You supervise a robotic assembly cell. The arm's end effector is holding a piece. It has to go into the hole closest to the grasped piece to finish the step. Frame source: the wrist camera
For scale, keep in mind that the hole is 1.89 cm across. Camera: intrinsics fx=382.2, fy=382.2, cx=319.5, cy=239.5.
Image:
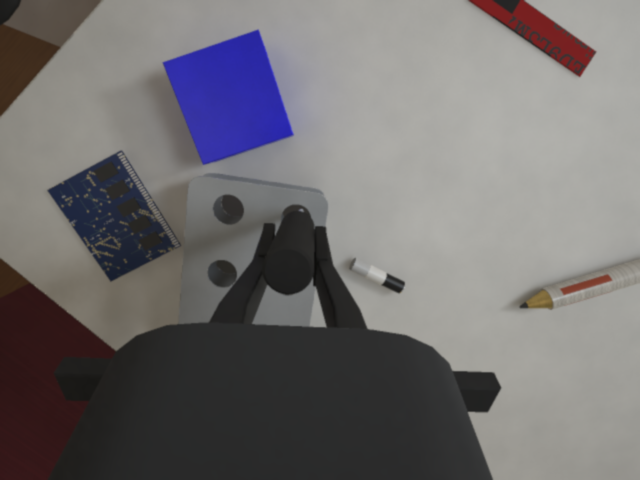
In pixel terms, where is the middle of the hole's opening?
(296, 219)

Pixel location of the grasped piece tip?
(301, 210)

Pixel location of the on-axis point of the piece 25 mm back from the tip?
(299, 218)

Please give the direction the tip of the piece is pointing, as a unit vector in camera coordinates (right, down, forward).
[-0.01, -0.24, 0.97]

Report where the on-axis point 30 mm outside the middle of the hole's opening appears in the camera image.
(295, 230)

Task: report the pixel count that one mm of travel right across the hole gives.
1.6

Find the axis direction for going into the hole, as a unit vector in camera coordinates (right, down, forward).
[-0.05, -0.25, 0.97]

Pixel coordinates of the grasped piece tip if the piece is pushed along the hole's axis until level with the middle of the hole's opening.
(301, 210)

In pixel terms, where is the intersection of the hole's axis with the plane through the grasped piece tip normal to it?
(296, 220)

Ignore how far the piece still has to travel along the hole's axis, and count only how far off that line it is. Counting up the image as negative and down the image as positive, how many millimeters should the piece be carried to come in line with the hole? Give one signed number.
+5.7 mm

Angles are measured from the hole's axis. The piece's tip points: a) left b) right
b

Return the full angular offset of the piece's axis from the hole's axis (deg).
2
